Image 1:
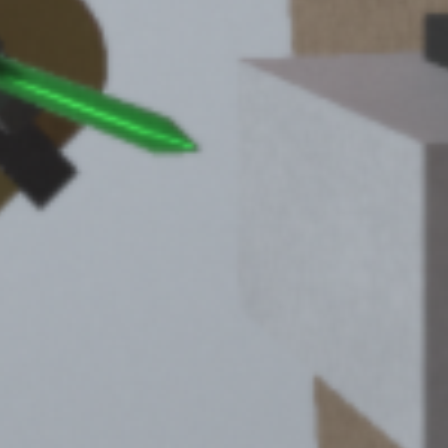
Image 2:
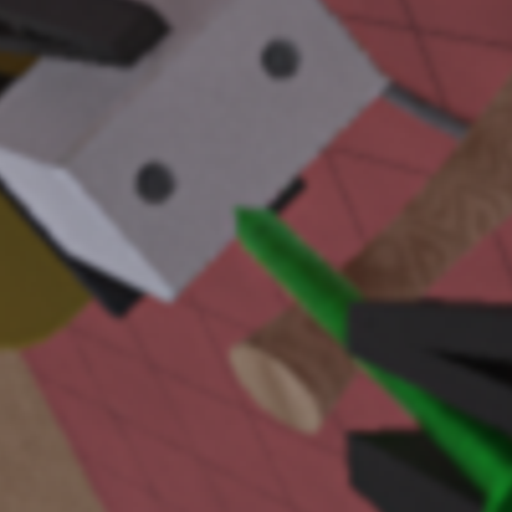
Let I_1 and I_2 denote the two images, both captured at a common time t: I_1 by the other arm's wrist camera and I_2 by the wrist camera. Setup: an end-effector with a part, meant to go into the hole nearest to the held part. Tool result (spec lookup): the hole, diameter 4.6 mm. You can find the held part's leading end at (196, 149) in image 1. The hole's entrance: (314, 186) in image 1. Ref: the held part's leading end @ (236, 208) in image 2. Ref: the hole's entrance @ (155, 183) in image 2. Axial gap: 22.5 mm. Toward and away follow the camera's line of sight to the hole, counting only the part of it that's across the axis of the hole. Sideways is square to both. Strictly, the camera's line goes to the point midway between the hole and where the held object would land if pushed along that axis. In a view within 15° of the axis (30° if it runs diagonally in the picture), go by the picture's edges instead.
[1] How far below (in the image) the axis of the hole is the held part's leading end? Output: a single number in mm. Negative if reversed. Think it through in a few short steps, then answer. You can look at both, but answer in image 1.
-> Tip at (196, 149), hole at (314, 186)
Gap along the axis ≈ 22.5 mm
Pushed straight in, it lands at (302, 217)
Its miss has a component of 32.6 px toward the bottom of the picture
Scale that way ≈ 12.4 px/mm
Offset = 32.6 / 12.4 = 2.6 mm
=> +2.6

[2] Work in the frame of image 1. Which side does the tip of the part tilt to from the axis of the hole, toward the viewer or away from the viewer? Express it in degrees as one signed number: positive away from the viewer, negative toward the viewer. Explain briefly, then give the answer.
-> Tip at (196, 149)
30 mm back along its center line: (45, 90)
If it were straight, that would be at (97, 85)
The difference has a component of 44.5 px toward the viewer
At about 8.28 px/mm, that's 44.5 / 8.28 = 5.4 mm
Its tail end leans asin(5.4 / 30) = 10° that way, so its tip points away from the viewer
=> +10

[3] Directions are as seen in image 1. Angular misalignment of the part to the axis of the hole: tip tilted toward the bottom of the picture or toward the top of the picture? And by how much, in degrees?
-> up, 7°

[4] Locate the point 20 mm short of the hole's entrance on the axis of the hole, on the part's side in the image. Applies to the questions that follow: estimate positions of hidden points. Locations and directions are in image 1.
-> (217, 129)

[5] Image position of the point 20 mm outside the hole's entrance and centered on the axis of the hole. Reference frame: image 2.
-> (248, 215)

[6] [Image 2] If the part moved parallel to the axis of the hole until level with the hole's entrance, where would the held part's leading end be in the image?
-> (133, 173)

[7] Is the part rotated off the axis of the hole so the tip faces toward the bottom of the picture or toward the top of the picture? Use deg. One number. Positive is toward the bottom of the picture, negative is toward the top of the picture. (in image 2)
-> -11

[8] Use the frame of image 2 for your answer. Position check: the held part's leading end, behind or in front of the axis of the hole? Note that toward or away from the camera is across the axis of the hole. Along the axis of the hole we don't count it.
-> in front

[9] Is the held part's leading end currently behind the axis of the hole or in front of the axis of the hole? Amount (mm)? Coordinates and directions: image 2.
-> in front, 2.6 mm
